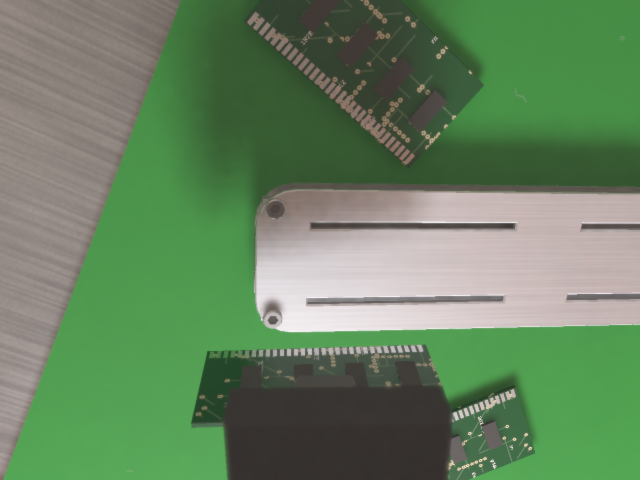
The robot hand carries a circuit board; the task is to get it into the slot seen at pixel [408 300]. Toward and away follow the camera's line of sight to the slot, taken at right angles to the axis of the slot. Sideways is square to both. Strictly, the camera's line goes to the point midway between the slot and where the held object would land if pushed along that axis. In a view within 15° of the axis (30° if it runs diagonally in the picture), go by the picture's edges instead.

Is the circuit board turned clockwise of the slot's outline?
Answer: No.
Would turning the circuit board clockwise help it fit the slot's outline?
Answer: Yes.
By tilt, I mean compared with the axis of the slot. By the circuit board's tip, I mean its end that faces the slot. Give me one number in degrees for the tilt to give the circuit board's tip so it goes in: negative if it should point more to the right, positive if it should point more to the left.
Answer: +5°
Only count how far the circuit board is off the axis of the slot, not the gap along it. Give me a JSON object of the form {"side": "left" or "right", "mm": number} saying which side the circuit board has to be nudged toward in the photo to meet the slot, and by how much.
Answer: {"side": "right", "mm": 31}
